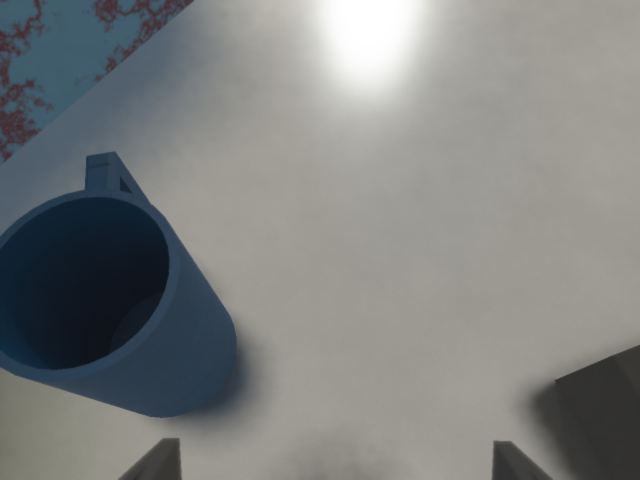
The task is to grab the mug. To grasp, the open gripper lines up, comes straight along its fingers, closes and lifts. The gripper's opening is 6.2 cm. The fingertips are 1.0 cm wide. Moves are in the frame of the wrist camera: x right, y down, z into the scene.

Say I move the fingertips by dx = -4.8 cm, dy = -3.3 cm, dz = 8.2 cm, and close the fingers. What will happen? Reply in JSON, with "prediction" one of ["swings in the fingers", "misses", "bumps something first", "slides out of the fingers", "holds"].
{"prediction": "holds"}
